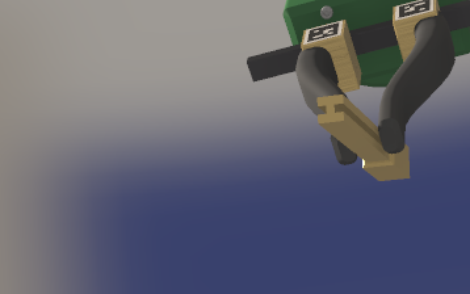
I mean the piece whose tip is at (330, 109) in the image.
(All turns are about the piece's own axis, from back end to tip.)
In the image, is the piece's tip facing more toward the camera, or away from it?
Toward
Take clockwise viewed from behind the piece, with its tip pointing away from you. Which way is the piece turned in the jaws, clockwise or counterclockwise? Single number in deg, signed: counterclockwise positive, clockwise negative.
8.2
